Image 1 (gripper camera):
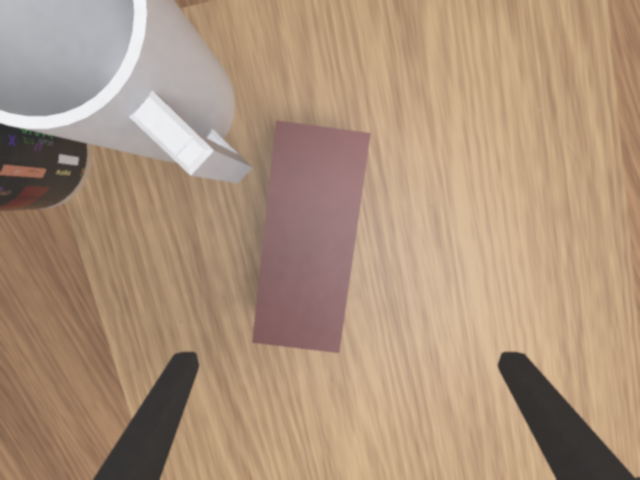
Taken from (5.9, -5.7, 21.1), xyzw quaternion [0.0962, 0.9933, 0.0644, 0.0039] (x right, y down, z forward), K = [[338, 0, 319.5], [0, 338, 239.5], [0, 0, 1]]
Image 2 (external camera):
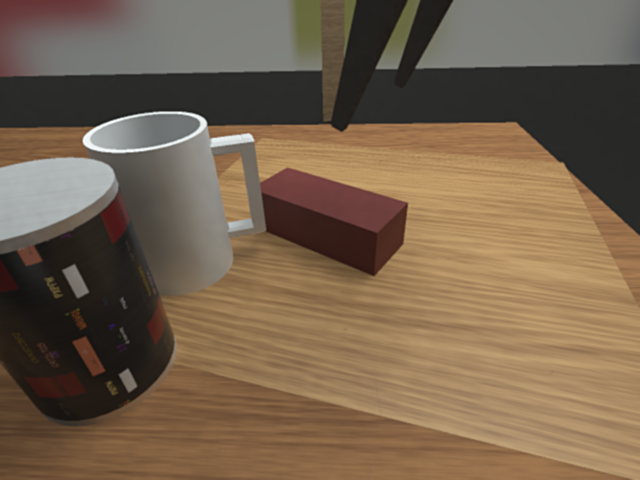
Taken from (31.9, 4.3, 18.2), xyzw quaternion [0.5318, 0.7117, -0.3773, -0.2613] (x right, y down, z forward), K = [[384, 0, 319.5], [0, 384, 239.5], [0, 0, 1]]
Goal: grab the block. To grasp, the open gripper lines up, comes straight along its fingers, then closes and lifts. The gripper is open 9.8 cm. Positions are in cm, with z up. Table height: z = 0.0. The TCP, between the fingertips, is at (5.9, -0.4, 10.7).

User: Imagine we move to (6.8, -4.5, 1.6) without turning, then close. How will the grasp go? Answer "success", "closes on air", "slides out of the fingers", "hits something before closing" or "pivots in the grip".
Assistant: success
